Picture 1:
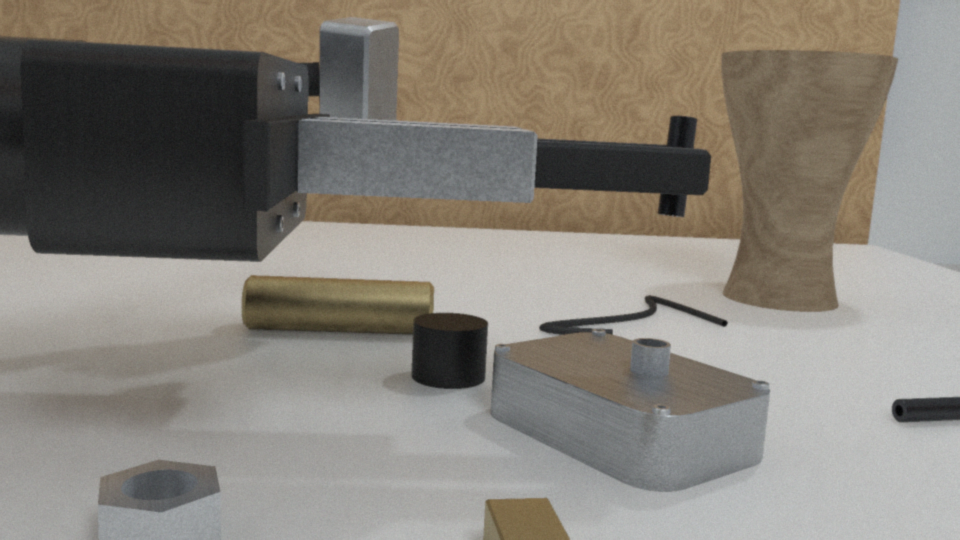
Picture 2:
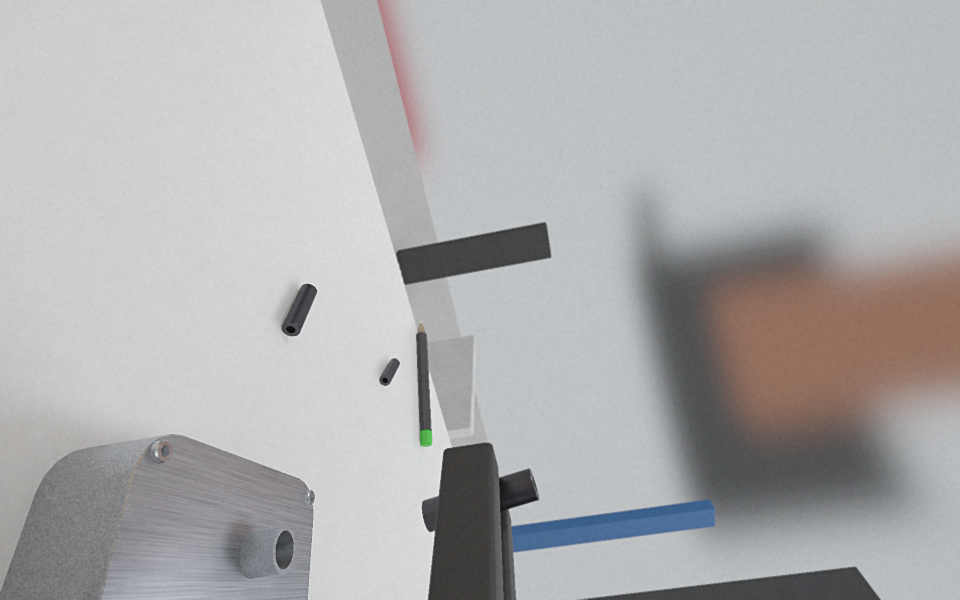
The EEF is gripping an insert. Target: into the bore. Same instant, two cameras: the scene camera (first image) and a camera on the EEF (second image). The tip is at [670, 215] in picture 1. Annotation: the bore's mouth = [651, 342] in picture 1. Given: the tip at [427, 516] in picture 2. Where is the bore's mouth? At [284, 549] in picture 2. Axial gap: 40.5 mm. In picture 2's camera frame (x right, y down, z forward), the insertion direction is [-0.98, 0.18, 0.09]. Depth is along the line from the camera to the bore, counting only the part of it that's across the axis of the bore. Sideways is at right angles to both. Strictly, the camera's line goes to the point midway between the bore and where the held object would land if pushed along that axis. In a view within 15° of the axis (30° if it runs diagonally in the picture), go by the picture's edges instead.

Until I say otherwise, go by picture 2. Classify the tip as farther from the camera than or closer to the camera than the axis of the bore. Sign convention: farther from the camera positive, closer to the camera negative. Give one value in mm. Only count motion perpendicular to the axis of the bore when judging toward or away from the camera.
0.6

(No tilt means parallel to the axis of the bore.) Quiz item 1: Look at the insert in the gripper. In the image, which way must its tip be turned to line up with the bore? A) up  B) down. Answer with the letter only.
A

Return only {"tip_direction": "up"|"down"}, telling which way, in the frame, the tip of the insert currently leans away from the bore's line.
{"tip_direction": "down"}

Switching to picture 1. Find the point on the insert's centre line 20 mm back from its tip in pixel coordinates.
[679, 151]

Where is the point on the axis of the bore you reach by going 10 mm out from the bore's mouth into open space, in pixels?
[654, 312]

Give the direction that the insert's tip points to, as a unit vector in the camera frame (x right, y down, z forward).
[-0.12, 0.99, 0.06]

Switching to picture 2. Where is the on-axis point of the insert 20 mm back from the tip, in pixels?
[497, 494]

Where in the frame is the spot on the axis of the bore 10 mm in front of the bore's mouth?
[319, 544]

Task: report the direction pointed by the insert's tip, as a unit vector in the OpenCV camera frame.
[-0.95, 0.31, 0.07]

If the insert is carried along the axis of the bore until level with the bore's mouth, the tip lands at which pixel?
[286, 535]

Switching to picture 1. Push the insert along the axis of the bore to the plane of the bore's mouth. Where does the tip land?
[659, 341]

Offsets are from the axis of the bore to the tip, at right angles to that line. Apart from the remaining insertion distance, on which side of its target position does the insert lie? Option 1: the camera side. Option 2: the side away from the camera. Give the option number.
2

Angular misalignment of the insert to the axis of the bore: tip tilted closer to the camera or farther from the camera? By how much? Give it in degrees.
8 deg closer

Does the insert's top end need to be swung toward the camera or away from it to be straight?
The top end needs to be swung toward the camera.
